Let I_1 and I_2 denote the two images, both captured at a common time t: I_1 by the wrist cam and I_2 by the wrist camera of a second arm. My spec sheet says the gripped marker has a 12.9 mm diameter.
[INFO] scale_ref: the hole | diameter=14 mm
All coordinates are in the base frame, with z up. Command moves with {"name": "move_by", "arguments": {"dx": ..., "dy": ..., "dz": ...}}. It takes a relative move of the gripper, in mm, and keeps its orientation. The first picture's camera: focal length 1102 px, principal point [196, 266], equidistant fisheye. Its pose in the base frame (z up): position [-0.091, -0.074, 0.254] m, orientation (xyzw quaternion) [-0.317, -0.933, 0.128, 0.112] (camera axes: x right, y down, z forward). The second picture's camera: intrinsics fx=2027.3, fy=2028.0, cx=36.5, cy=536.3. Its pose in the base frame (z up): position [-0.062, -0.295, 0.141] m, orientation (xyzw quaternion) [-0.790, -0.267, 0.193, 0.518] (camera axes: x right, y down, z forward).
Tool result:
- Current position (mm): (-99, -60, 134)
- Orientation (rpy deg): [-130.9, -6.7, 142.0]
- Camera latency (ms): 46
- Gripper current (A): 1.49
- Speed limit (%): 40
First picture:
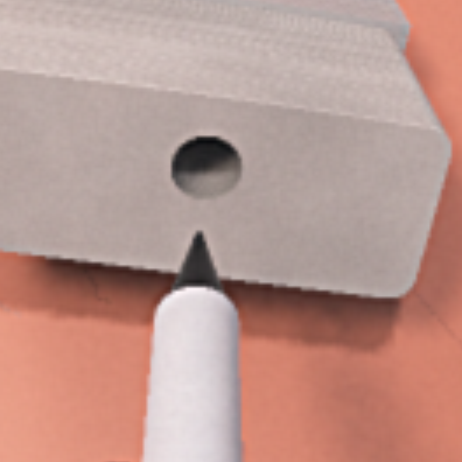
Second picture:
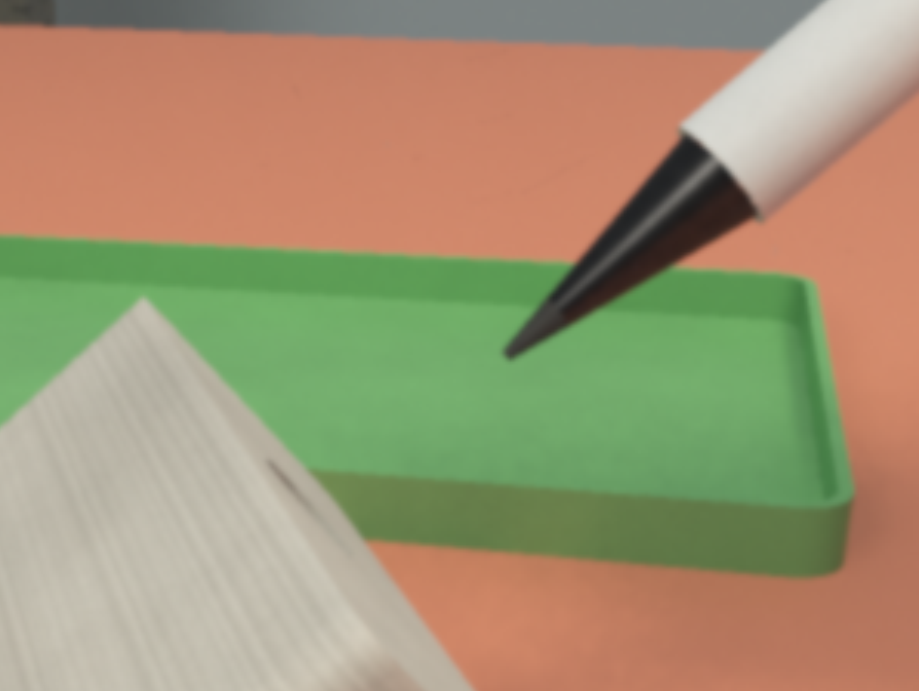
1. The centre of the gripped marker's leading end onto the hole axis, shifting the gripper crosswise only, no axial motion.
{"name": "move_by", "arguments": {"dx": -2, "dy": 1, "dz": 1}}
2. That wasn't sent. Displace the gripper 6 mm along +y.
{"name": "move_by", "arguments": {"dx": 0, "dy": 6, "dz": 0}}
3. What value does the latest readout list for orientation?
[-130.9, -6.7, 142.0]
